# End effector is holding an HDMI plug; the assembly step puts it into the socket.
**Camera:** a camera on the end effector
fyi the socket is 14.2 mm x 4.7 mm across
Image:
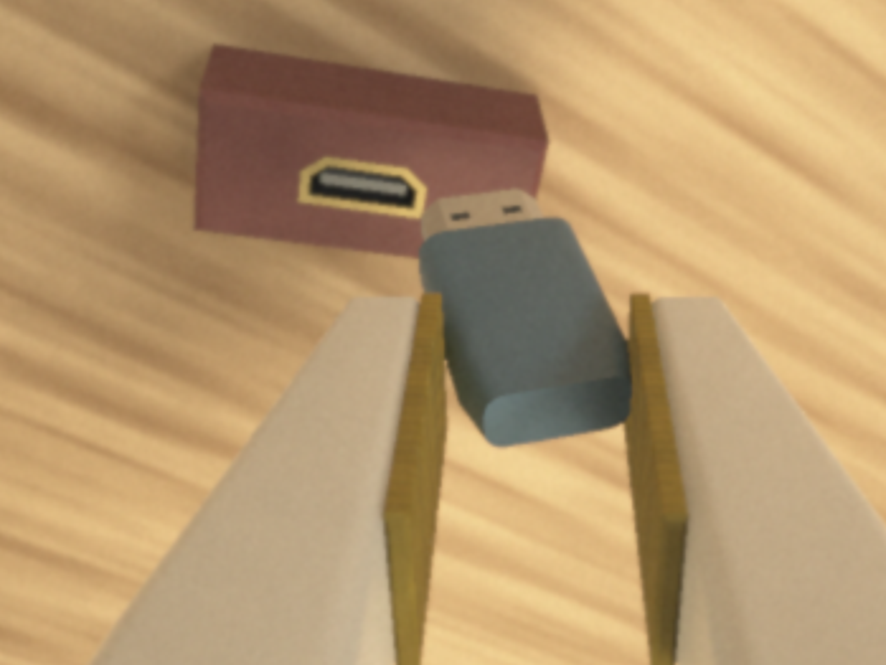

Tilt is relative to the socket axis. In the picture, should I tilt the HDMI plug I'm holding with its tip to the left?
No

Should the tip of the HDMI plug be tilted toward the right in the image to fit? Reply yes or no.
yes

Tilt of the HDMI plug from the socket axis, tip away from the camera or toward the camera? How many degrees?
Toward, 7°

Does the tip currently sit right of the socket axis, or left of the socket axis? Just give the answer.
Right

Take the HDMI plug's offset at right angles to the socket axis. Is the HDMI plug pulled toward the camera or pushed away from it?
pulled

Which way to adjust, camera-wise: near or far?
Far.

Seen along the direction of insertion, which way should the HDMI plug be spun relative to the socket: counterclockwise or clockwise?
It should be spun clockwise.

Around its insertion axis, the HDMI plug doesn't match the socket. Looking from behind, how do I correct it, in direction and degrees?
Clockwise by 11°
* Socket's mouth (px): (363,186)
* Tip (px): (478,208)
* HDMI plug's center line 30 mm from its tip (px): (543,374)
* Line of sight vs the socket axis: 27°
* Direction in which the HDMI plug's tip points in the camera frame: [-0.26, -0.68, 0.69]
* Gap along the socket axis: 17.5 mm
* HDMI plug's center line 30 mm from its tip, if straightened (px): (497,350)
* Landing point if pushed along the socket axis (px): (469,145)
